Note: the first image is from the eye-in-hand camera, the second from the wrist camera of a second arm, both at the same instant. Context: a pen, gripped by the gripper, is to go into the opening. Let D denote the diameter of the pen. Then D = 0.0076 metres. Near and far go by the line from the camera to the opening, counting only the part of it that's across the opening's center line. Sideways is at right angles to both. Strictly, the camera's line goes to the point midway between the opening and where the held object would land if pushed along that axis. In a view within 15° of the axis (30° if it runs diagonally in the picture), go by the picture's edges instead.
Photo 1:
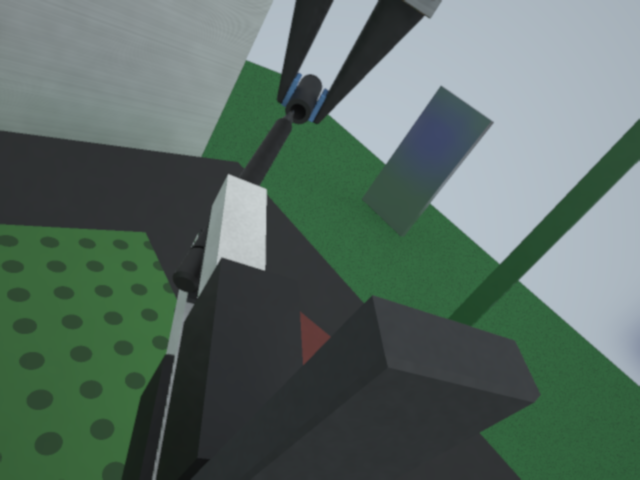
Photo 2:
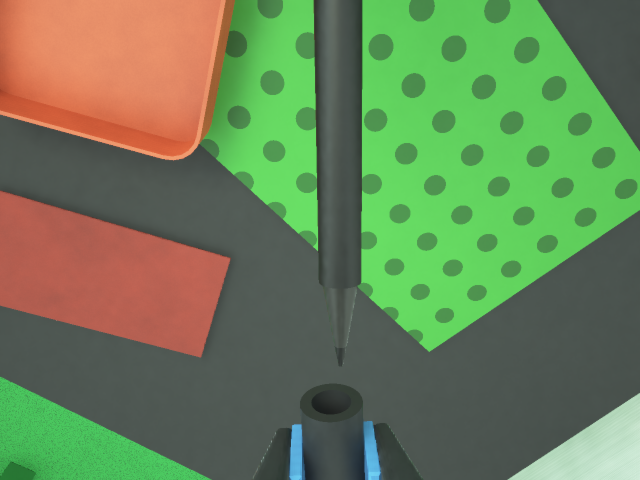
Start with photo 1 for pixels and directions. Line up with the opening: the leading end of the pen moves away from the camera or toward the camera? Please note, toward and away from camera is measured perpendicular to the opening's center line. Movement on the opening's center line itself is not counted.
away
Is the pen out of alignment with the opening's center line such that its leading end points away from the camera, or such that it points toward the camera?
toward
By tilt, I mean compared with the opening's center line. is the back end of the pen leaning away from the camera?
yes
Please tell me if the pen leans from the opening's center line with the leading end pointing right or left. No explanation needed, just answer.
right
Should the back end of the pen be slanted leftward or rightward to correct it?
It should be slanted rightward.
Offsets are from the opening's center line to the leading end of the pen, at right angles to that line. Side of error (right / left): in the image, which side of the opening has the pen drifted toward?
Left
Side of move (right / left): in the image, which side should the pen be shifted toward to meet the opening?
Right
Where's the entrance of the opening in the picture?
[297, 111]
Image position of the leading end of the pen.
[293, 110]
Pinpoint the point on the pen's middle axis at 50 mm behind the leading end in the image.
[259, 164]
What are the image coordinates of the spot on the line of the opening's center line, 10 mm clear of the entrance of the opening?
[293, 119]
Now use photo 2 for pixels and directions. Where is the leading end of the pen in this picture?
[340, 365]
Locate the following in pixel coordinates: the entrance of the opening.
[331, 401]
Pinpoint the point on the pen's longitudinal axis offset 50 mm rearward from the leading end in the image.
[338, 86]
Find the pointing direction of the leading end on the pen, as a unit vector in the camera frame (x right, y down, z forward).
[0.02, 0.97, 0.25]
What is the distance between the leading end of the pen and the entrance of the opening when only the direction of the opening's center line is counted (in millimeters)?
10.6 mm
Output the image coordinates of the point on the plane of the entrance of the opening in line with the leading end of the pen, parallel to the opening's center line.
[342, 413]
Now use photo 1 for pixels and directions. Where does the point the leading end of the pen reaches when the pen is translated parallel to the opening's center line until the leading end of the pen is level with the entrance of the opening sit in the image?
[297, 102]
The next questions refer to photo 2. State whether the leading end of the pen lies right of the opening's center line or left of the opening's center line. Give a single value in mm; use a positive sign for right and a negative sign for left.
2.2
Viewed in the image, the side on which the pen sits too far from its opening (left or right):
Right
